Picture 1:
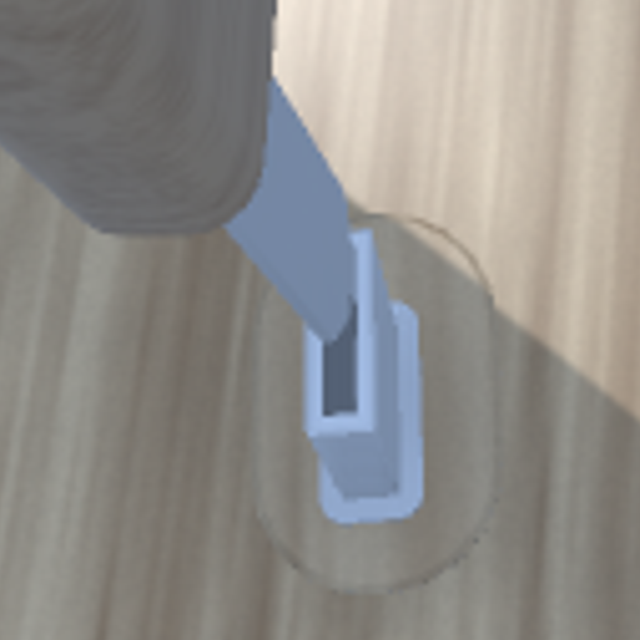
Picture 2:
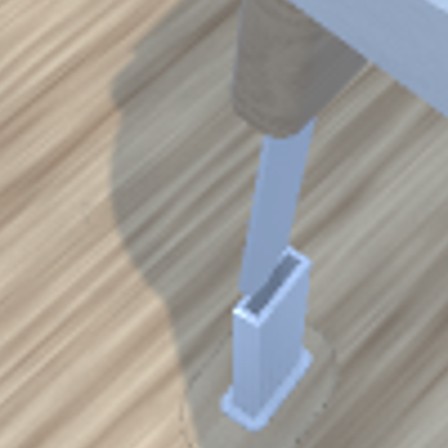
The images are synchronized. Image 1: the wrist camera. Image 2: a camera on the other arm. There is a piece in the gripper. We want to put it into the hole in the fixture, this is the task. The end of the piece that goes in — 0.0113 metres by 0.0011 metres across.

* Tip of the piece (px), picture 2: [258, 288]
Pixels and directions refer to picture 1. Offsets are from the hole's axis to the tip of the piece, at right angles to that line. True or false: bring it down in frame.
True
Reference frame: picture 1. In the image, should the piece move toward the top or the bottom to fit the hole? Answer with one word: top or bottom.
bottom
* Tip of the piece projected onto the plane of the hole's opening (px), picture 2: [258, 293]
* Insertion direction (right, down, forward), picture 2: [0.00, 0.52, 0.86]
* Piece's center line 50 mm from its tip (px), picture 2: [287, 139]
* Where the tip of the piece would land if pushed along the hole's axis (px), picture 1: [350, 291]
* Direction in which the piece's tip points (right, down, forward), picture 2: [-0.06, 0.48, 0.88]
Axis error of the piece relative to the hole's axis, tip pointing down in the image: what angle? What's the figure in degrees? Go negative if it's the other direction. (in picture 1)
-0.4
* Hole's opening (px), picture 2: [272, 284]
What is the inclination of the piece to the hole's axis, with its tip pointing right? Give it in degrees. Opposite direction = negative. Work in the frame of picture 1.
+4.2
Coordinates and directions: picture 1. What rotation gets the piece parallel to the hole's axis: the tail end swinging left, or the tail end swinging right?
Right
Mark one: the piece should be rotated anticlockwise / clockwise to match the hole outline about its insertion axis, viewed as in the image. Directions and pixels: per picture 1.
anticlockwise
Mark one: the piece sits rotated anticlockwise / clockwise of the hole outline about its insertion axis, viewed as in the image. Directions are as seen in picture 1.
clockwise
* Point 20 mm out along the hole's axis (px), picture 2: [276, 226]
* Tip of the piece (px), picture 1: [348, 286]
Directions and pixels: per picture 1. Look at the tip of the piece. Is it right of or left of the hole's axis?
Right
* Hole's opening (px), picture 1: [339, 329]
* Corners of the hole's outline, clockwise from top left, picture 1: [320, 248], [355, 245], [358, 413], [322, 416]
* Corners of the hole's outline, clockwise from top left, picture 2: [287, 252], [301, 260], [257, 316], [243, 307]
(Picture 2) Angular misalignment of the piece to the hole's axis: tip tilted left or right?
Left
